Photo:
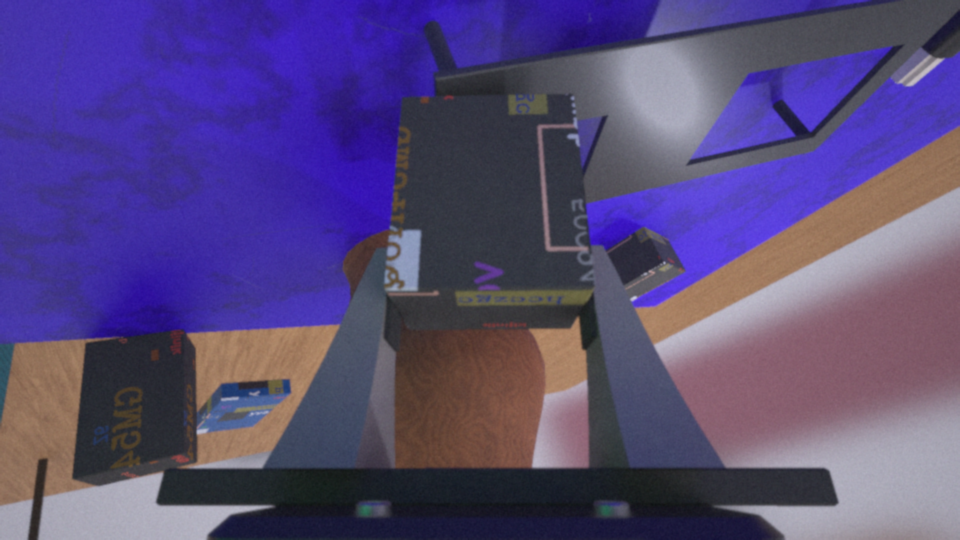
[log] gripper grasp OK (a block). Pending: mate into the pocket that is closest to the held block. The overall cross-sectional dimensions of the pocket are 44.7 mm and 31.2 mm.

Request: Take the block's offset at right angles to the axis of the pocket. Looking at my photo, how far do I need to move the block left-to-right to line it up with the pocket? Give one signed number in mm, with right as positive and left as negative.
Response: +8.6 mm
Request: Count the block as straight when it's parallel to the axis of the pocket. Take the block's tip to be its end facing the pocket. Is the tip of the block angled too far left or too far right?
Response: Too far right
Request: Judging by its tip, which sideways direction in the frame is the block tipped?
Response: Right
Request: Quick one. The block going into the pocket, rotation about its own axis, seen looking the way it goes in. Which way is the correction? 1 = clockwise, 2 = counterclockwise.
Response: 1
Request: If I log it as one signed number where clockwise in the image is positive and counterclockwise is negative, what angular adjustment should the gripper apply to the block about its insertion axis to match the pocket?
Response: 5°
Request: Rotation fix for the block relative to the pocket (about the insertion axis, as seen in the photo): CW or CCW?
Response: CW
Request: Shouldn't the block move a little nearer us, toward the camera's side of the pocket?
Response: No
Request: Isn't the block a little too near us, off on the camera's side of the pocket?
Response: Yes
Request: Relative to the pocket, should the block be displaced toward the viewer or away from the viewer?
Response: Away from the viewer
